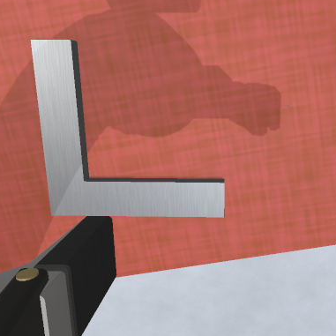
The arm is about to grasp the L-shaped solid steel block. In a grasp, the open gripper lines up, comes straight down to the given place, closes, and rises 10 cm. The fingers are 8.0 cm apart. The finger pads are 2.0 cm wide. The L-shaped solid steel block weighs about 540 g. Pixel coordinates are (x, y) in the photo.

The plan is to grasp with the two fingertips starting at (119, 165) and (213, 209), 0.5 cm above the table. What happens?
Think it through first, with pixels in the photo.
Way in: a finger hits the L-shaped solid steel block at (219, 201).
Answer: A finger hits the L-shaped solid steel block on the way in.
